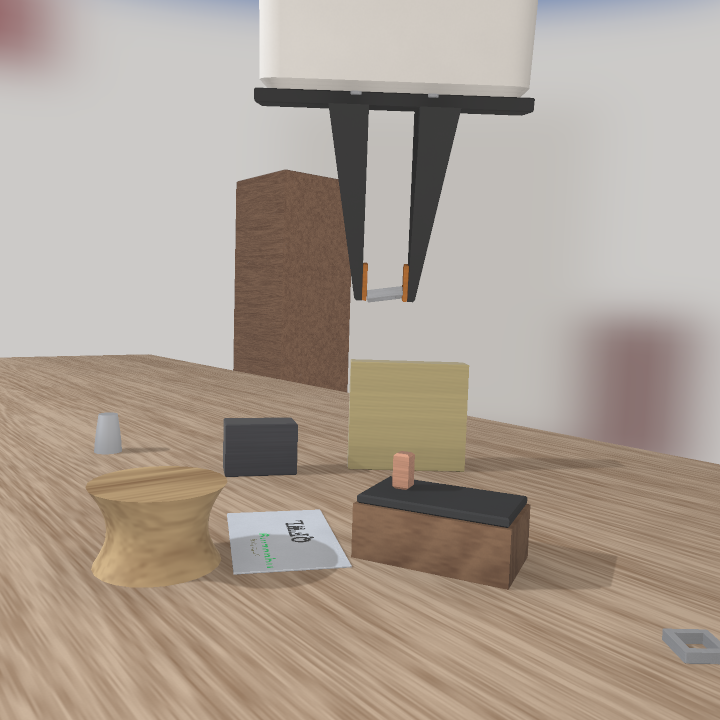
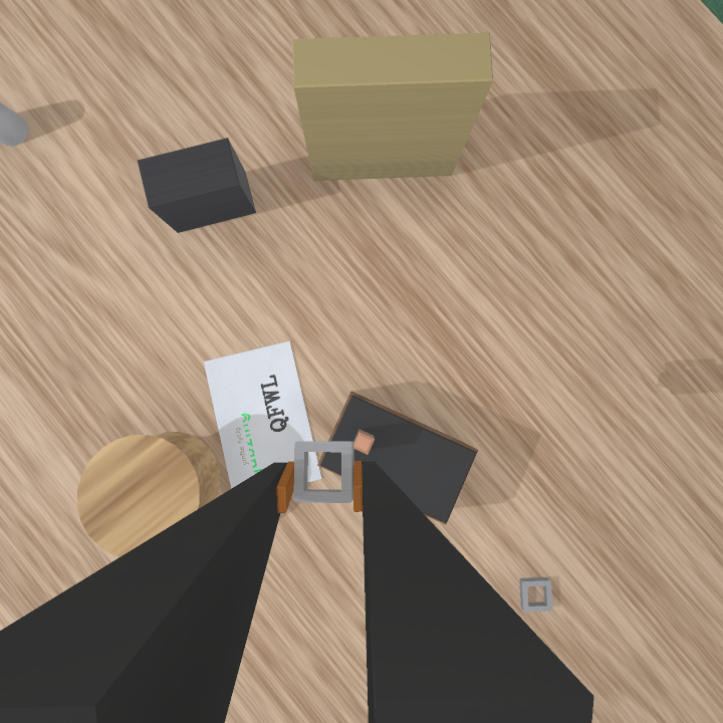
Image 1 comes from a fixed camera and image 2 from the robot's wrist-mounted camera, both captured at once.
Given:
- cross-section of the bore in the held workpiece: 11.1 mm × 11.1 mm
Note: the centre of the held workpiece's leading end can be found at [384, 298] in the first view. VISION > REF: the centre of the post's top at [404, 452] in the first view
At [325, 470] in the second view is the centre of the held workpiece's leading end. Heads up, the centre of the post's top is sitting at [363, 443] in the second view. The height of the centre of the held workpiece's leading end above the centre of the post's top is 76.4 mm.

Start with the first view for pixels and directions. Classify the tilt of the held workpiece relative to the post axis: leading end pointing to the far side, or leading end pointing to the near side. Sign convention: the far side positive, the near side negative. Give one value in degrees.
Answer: -5
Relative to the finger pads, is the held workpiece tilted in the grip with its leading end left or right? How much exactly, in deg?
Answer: Can't tell exactly from this view: somewhere between 15° left and 12° right. I'd look again from closer, or from another side.
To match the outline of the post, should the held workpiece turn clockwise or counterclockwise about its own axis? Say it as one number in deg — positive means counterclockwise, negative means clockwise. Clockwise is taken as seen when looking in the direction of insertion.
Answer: -25
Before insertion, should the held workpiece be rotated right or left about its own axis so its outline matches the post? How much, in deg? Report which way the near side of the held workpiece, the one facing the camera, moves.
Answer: Left, 25°
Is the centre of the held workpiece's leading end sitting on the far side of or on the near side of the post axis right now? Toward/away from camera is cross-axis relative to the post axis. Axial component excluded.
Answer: Far side
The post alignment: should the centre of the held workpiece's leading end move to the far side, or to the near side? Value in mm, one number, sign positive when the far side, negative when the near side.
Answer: -1.8
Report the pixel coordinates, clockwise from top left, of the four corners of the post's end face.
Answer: [396, 453], [401, 450], [411, 452], [407, 454]
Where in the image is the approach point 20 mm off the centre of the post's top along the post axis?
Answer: [405, 413]
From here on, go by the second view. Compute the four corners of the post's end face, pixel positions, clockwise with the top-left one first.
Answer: [360, 435], [371, 440], [366, 451], [355, 446]
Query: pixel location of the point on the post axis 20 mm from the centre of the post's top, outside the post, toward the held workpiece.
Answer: [364, 450]
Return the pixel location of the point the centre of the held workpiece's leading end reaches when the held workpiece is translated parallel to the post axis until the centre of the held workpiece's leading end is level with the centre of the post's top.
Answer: [338, 438]
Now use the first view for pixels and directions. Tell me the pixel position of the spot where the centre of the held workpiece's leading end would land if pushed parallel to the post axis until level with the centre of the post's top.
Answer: [379, 450]
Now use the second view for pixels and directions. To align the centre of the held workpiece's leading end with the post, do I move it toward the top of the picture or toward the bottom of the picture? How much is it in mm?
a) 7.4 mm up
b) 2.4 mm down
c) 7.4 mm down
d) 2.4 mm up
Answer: b
